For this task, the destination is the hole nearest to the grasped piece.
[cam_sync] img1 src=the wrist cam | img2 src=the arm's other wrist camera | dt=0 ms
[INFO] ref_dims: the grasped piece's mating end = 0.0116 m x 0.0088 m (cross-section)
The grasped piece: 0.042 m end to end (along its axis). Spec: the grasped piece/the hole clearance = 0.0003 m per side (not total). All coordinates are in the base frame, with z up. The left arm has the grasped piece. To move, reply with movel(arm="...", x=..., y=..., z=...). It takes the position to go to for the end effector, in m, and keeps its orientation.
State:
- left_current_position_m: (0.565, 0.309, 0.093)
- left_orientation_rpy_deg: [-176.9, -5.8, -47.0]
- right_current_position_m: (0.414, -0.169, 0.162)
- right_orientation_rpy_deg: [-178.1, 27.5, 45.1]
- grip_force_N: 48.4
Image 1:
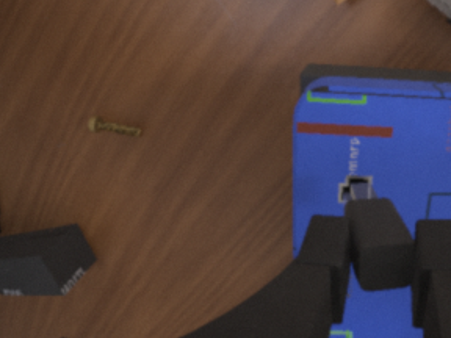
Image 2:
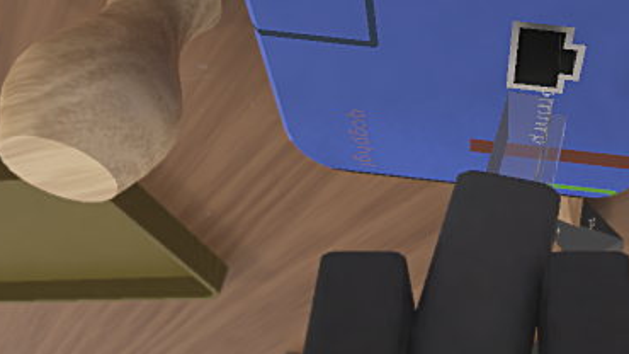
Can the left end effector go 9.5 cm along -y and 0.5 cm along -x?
movel(arm="left", x=0.560, y=0.214, z=0.093)

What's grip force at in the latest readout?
48.4 N
